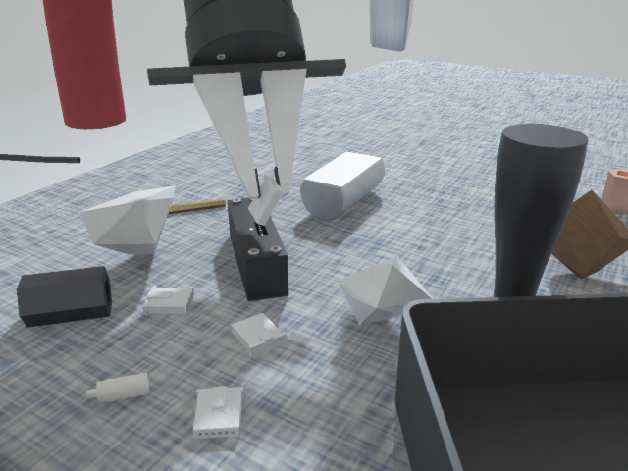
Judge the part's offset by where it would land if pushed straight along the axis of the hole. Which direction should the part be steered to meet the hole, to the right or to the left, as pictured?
It should be steered to the right.
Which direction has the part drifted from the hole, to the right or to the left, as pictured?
It has drifted to the left.
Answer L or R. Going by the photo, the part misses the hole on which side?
L
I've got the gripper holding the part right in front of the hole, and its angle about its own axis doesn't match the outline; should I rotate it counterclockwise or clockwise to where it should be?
Rotate it 9° clockwise.
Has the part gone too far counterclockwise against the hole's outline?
Yes
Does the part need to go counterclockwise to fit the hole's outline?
No
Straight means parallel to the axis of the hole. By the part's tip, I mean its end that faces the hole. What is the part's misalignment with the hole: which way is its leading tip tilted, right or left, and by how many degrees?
Left, 30 degrees
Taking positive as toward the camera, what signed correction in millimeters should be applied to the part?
-3.8 mm
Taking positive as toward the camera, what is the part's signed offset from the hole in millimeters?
+3.8 mm
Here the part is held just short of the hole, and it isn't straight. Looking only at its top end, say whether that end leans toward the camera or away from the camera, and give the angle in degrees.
Away from the camera, 4°
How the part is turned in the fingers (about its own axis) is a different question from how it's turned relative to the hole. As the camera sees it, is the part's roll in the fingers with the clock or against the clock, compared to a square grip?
against the clock
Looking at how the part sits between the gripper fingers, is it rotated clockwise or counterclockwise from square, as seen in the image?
Counterclockwise
